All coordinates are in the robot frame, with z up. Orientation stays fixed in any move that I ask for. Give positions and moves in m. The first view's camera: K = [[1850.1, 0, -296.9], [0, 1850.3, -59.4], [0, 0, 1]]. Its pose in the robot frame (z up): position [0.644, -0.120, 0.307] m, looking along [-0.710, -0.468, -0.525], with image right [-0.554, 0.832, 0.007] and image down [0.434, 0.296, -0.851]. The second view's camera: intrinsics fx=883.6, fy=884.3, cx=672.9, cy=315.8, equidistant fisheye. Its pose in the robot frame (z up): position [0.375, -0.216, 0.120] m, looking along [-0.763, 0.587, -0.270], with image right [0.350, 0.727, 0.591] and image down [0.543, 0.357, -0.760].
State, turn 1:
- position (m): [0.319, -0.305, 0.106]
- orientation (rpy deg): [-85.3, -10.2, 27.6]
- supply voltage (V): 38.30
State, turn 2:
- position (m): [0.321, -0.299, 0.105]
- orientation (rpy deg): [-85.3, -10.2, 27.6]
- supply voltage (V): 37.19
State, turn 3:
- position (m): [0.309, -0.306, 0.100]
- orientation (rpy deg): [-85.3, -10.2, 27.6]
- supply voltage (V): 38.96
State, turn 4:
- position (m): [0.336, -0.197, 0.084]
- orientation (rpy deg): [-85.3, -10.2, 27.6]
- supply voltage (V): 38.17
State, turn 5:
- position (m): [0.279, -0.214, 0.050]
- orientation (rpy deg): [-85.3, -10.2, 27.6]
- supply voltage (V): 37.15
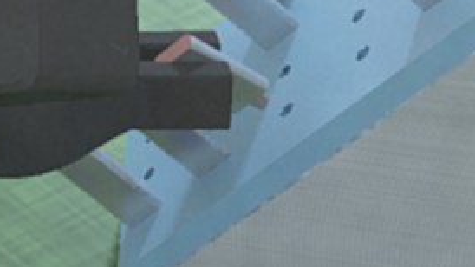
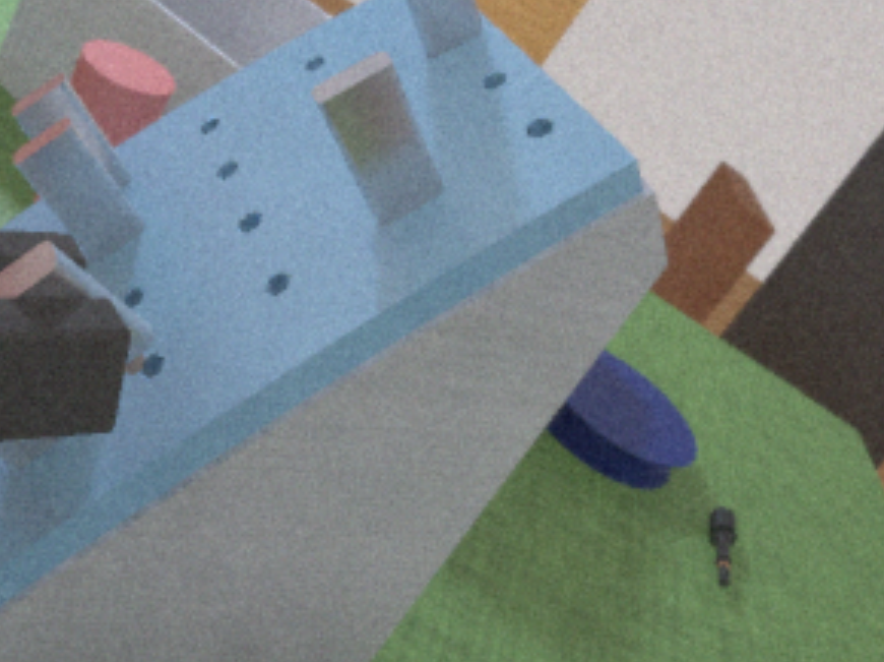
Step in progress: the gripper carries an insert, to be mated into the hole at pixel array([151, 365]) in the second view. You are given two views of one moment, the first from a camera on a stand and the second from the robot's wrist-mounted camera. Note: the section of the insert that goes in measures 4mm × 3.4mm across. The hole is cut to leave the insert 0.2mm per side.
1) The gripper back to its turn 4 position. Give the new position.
[0.336, -0.197, 0.084]
